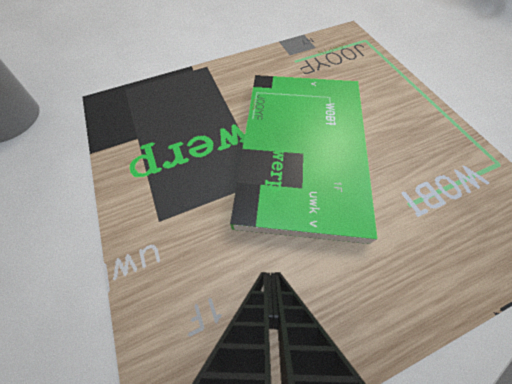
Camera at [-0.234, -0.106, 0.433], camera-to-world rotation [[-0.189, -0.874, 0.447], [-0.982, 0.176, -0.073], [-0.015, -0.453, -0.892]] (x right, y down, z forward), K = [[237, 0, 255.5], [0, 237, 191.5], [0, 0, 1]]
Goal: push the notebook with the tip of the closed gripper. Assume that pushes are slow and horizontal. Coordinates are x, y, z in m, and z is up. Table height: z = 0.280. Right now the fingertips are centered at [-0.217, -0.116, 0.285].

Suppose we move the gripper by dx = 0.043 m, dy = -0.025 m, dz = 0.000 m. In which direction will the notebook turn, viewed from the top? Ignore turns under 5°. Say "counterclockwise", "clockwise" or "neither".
neither
